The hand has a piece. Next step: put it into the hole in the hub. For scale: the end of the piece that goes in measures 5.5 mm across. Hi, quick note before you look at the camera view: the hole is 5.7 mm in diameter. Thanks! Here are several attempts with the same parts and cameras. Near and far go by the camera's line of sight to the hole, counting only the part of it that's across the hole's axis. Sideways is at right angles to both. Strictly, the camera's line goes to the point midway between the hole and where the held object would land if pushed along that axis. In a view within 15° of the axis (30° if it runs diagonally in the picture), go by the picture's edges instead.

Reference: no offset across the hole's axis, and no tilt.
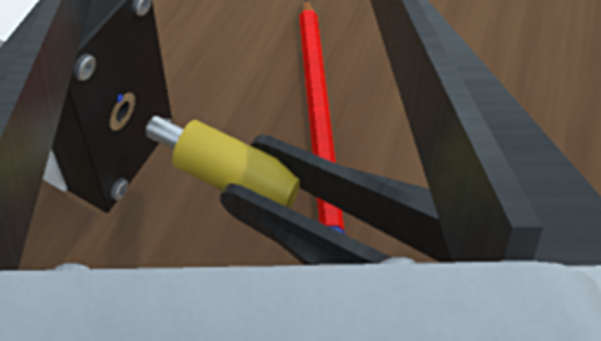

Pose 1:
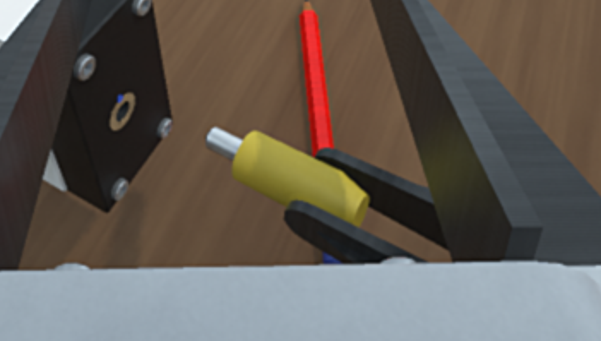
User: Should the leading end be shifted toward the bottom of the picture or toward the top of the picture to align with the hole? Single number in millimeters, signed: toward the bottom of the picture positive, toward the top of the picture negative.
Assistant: 4

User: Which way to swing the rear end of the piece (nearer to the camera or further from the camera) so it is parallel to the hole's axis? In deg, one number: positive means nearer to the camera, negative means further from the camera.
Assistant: -8

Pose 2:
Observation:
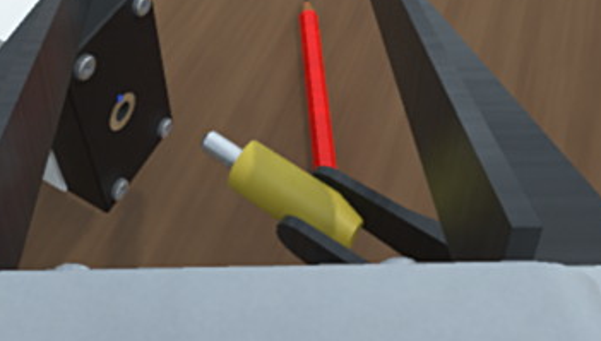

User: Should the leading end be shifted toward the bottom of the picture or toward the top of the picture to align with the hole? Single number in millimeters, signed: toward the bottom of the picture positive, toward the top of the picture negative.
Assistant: 3

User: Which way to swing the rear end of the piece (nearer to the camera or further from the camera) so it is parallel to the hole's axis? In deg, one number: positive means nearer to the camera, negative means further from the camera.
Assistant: -1

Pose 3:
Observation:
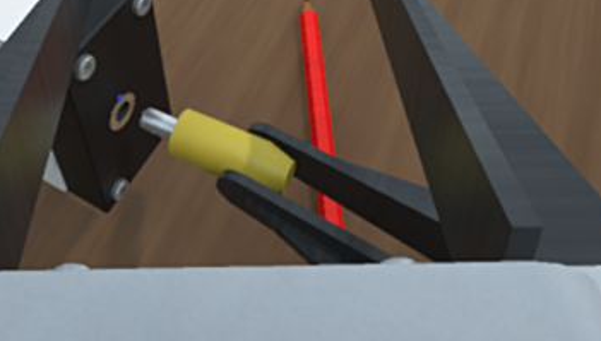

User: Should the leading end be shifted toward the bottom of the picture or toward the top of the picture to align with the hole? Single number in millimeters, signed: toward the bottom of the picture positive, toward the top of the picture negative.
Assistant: 1

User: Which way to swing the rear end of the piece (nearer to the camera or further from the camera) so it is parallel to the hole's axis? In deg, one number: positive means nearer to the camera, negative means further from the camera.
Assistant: 2
